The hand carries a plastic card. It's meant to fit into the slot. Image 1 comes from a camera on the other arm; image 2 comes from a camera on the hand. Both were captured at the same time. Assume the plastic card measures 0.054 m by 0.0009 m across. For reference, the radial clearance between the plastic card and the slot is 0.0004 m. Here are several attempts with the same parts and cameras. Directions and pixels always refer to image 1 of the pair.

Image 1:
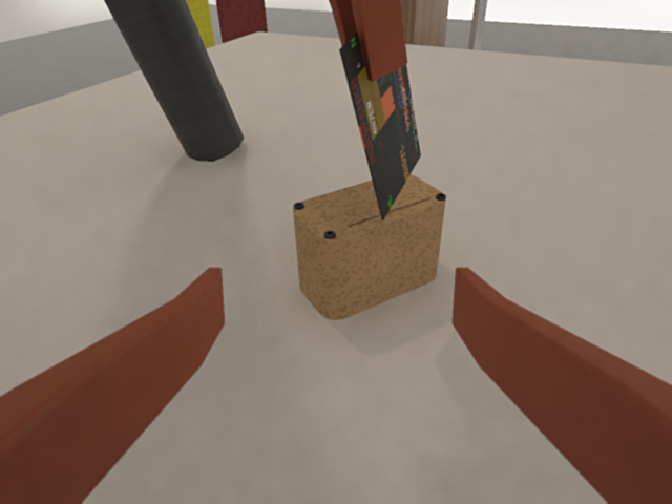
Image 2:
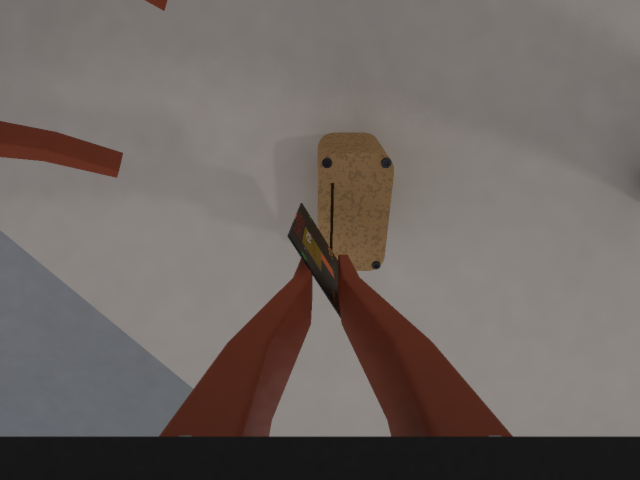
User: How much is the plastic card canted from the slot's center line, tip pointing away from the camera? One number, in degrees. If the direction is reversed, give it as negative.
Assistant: 10.1
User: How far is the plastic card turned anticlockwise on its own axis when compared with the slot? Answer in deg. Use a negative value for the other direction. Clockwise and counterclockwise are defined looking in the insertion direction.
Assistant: 31.3
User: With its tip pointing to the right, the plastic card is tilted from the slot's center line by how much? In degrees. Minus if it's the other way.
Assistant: 11.9
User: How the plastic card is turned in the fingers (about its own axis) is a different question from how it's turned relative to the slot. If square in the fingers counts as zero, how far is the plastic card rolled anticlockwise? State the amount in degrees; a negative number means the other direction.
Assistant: 31.3
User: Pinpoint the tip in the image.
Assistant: (402,186)
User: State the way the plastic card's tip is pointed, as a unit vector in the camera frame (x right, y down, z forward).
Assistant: [0.26, 0.70, 0.66]
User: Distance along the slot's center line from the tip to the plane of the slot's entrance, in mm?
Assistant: 16.5 mm

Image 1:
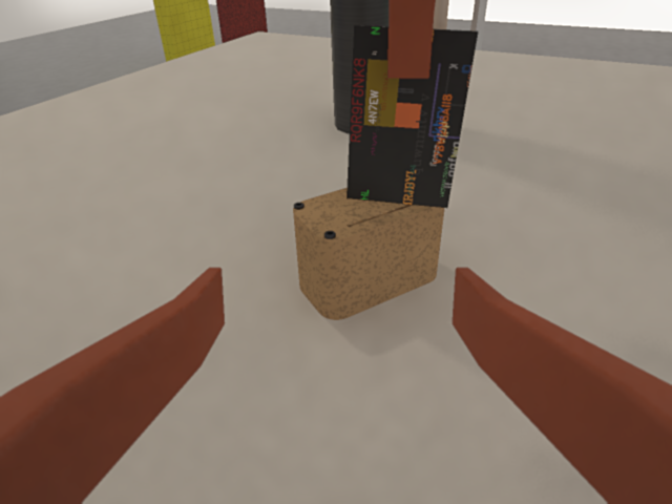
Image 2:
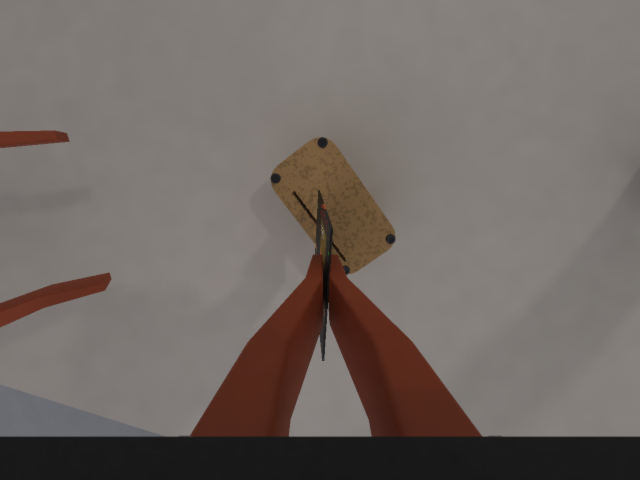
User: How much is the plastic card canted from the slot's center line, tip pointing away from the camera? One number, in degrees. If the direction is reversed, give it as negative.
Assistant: -2.7
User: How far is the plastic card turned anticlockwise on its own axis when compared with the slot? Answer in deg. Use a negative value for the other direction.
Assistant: -39.3
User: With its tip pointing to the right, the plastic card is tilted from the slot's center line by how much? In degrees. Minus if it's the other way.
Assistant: -2.6
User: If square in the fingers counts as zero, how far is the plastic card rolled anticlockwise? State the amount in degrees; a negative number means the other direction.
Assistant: -3.0
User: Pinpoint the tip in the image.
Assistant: (396,203)
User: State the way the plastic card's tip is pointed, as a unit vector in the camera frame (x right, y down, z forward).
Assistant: [-0.02, 0.84, 0.54]
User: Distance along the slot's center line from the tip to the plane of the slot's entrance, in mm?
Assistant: 6.4 mm

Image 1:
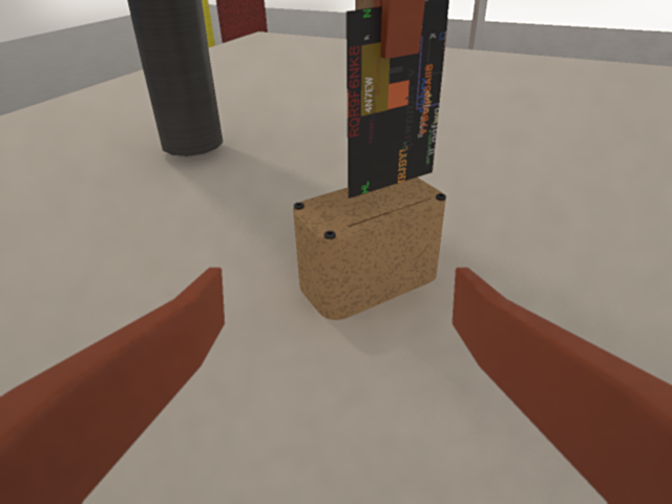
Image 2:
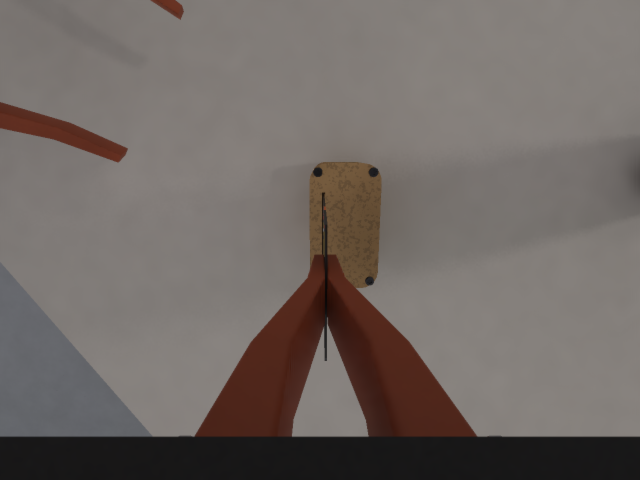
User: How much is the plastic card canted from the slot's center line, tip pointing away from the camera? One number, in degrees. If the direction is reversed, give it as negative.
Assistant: 0.0
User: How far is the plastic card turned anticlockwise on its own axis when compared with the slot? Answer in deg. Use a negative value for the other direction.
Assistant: 0.0
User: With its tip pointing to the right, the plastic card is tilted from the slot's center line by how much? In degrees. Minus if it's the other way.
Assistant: 0.0
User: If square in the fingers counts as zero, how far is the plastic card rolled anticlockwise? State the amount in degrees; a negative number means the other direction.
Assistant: 0.0
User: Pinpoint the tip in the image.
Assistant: (392,185)
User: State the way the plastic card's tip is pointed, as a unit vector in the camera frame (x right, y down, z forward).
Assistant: [0.03, 0.82, 0.57]
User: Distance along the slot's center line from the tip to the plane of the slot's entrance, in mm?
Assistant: 16.1 mm

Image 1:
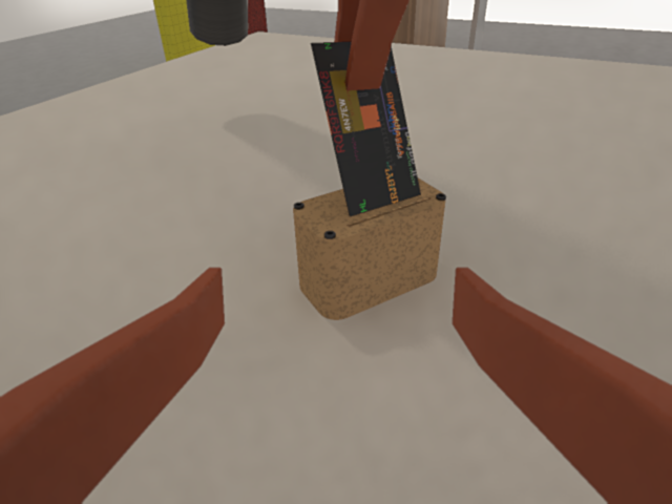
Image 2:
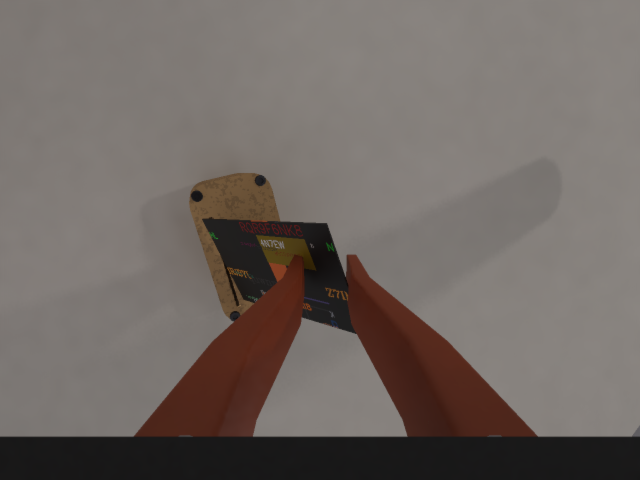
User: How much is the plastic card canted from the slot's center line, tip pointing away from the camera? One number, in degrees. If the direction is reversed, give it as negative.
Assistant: -24.4
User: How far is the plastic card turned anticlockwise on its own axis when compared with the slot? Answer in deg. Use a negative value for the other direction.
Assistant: 11.0
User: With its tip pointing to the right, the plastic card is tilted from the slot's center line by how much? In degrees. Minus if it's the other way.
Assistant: 14.4
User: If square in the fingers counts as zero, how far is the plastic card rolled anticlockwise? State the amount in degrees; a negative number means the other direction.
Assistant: 27.5
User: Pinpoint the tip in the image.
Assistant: (387,205)
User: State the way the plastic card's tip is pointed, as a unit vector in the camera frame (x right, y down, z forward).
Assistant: [0.22, 0.96, 0.15]
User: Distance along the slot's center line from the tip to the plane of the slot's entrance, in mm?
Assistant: 4.6 mm

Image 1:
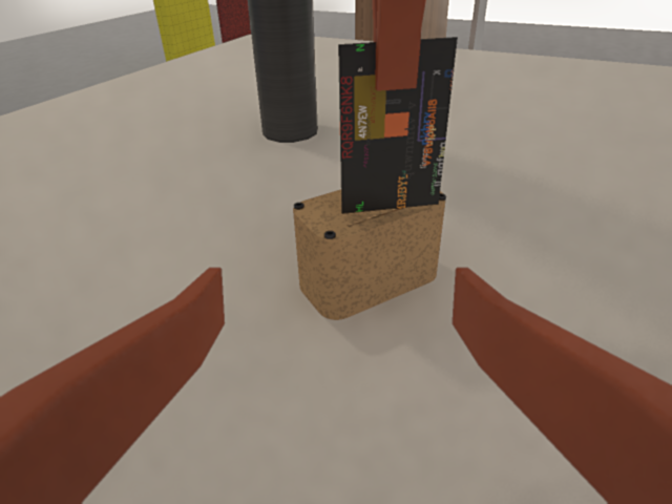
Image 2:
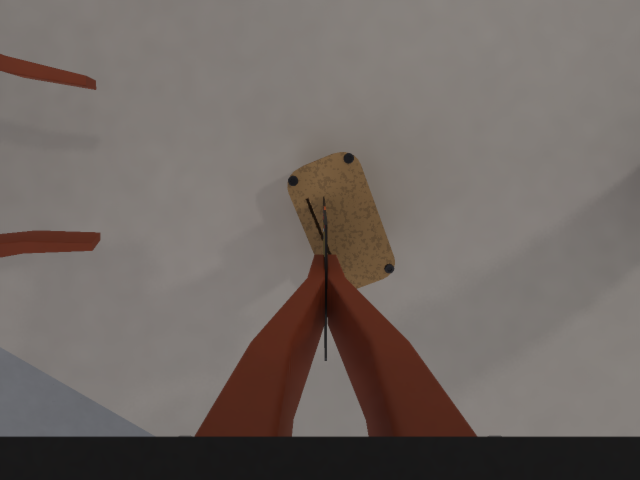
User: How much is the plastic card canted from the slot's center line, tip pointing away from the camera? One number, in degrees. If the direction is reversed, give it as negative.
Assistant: 0.0
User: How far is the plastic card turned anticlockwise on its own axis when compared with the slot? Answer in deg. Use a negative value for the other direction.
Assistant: -21.7
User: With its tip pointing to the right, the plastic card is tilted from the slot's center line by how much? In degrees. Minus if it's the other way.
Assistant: 0.0
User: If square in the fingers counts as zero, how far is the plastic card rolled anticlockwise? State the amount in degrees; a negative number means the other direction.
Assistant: 0.0
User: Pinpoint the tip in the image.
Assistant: (390,209)
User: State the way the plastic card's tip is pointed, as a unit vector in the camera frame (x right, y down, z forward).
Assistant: [0.03, 0.82, 0.57]
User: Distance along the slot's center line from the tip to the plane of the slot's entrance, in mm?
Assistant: 1.6 mm
